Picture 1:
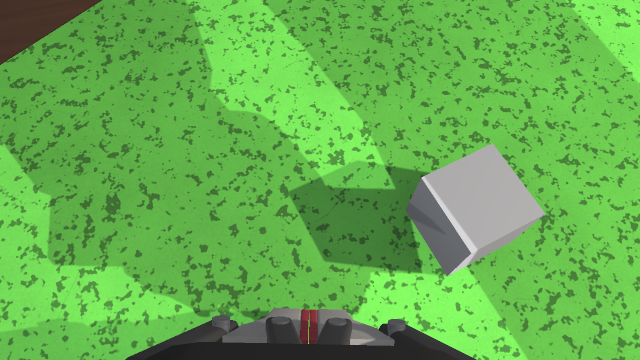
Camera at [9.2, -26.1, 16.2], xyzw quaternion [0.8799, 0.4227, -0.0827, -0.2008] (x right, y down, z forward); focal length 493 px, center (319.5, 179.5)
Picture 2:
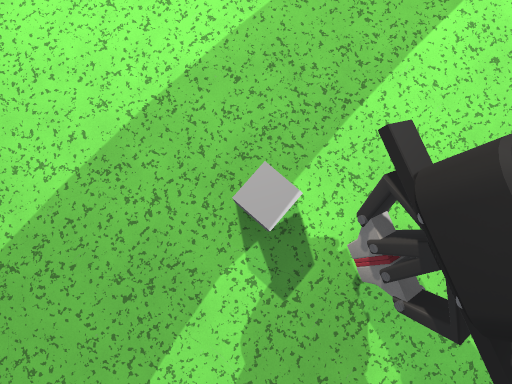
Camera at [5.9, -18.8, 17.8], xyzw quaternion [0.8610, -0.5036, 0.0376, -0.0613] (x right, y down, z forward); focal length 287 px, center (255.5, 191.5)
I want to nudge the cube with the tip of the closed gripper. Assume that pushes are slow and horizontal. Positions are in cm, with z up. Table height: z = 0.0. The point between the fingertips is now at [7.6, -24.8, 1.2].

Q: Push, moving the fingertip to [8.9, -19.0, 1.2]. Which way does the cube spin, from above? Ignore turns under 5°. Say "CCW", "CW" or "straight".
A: CCW

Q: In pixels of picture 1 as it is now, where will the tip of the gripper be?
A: [476, 245]

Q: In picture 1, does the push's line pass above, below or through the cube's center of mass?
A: Below it
